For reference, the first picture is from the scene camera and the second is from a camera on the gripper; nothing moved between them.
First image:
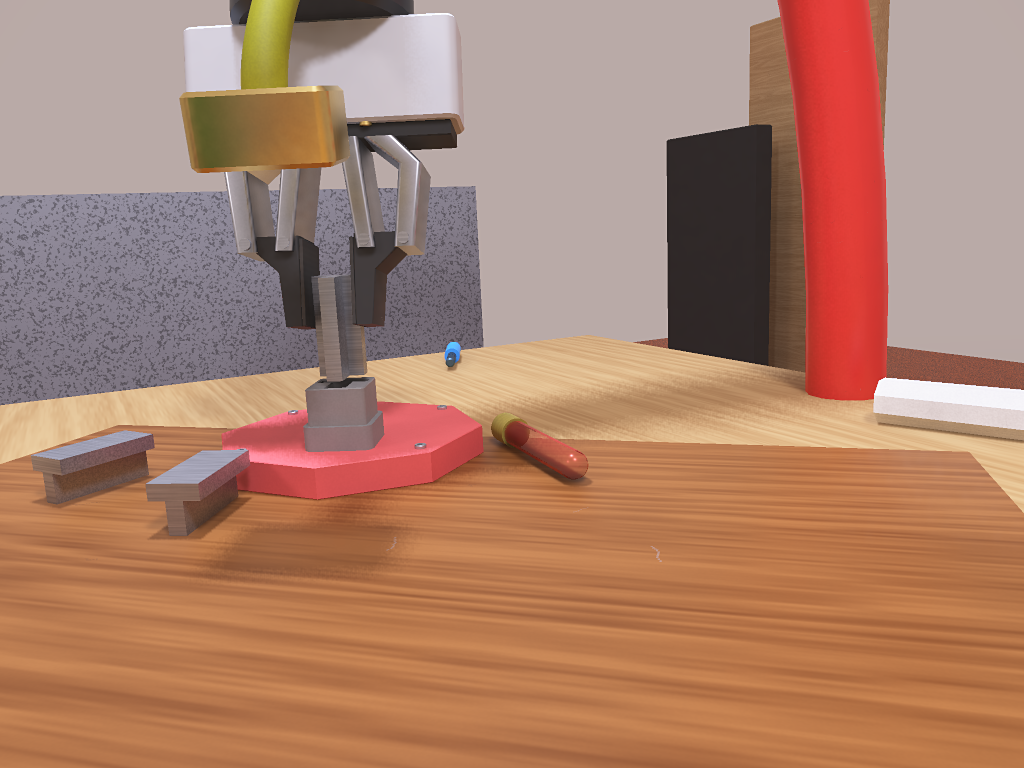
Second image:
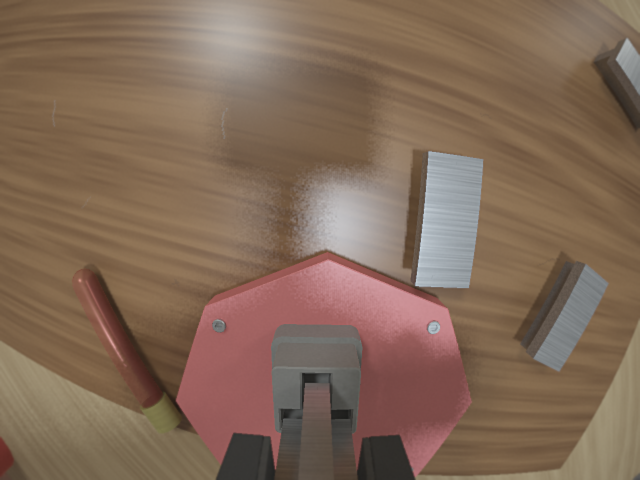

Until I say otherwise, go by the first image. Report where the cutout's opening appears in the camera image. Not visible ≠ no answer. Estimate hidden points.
(341, 382)
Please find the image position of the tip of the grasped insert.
(340, 377)
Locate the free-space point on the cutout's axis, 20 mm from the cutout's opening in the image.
(336, 333)
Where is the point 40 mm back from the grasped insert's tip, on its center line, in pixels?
(331, 277)
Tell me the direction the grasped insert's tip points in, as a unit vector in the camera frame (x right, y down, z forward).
[0.04, 0.98, 0.19]
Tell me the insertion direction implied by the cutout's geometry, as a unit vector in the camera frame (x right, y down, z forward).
[0.04, 0.98, 0.19]
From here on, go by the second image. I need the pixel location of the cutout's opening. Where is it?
(315, 404)
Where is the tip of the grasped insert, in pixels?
(316, 410)
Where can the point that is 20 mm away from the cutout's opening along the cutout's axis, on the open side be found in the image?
(315, 454)
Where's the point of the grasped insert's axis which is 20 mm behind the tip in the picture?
(316, 462)
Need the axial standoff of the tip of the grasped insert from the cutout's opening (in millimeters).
2.2 mm
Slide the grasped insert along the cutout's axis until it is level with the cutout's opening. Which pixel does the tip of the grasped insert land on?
(316, 405)
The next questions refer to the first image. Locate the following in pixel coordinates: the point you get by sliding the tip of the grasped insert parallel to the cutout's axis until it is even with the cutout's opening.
(340, 382)
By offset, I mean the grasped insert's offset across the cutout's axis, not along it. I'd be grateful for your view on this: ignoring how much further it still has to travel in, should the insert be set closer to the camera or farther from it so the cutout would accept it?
closer
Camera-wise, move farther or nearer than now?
Nearer
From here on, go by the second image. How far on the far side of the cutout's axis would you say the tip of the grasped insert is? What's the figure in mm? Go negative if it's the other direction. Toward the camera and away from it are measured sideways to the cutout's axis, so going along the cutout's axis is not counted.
0.6
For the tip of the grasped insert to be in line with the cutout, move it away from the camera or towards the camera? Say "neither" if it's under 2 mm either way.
neither
